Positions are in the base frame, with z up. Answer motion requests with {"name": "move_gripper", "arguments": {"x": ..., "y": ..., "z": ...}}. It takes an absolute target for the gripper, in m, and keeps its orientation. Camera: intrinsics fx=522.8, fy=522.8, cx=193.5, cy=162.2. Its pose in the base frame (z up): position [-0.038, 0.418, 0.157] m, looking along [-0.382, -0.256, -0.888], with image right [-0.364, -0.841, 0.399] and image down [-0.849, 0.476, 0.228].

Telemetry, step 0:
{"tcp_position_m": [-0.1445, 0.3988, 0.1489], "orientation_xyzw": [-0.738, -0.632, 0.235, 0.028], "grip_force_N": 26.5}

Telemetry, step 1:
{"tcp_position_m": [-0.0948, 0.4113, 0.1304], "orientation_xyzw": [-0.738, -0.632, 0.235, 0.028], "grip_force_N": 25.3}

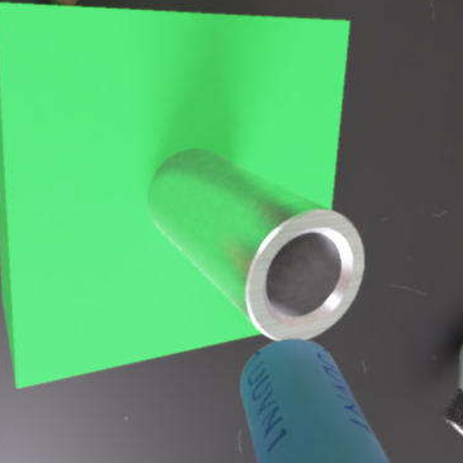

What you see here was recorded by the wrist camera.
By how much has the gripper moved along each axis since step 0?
[0.0497, 0.0125, -0.0185]

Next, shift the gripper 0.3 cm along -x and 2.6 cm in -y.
{"name": "move_gripper", "arguments": {"x": -0.0978, "y": 0.3853, "z": 0.1304}}
